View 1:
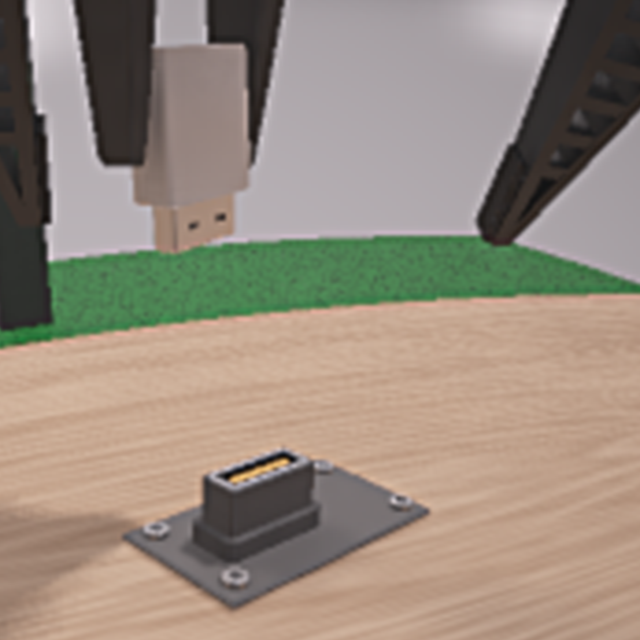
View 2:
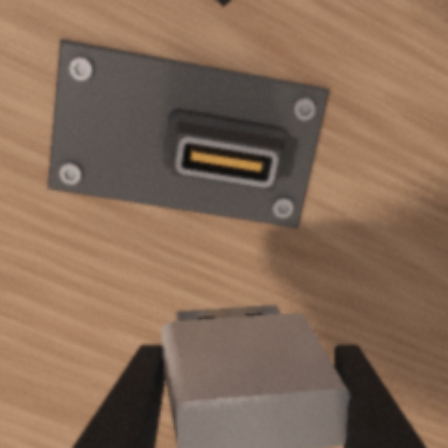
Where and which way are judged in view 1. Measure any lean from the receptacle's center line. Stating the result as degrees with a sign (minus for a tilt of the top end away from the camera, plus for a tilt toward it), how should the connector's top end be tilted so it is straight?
-5°

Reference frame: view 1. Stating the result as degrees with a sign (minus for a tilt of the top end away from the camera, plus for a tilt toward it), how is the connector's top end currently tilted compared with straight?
+5°

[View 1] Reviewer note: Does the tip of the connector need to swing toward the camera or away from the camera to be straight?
The tip needs to swing 5° toward the camera.

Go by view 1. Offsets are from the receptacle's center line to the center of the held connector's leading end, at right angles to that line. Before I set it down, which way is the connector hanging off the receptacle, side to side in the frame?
Left

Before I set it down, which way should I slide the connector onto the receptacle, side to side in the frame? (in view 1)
Right

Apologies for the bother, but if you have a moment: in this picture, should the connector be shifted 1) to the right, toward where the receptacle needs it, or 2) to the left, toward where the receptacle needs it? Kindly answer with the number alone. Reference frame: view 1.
1

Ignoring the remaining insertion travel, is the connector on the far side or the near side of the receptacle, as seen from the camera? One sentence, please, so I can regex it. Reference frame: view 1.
It is on the far side.

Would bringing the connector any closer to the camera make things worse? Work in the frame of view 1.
No

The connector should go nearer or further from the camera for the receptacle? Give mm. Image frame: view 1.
Nearer, 14 mm.
